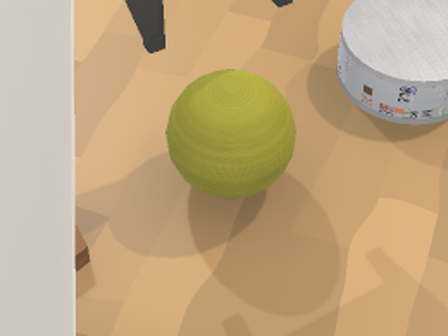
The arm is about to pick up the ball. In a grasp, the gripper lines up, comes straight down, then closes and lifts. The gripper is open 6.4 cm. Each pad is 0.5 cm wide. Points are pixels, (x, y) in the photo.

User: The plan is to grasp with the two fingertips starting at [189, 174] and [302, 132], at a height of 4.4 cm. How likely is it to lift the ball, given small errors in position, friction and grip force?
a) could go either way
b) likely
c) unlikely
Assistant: a
